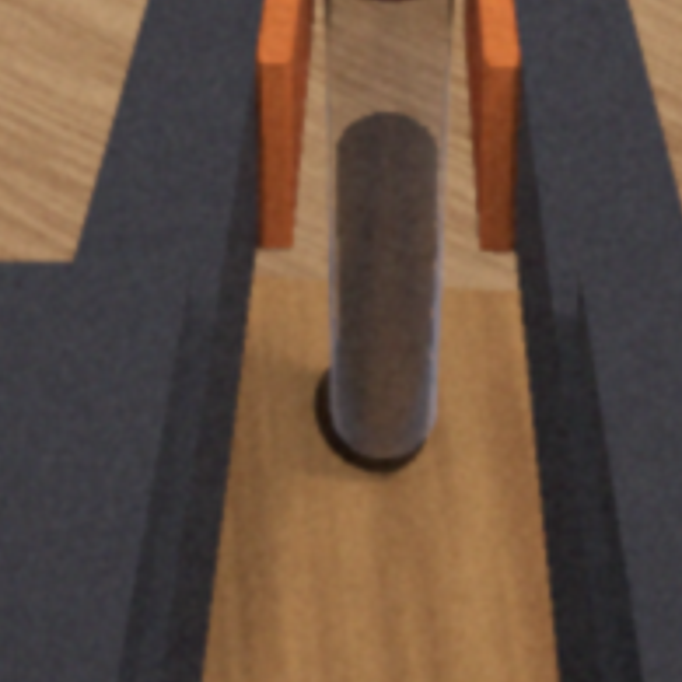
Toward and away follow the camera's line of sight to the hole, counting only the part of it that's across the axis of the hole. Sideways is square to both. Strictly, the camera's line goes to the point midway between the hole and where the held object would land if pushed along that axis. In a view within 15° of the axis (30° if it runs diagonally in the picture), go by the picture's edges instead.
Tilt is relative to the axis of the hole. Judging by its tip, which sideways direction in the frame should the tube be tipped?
Left

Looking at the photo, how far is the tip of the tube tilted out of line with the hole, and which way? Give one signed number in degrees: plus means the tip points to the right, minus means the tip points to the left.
17°

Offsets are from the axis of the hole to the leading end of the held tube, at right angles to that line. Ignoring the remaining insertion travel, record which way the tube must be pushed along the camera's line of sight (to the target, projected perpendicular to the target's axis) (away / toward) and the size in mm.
Away, 1.5 mm

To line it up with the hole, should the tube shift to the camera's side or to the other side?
the other side
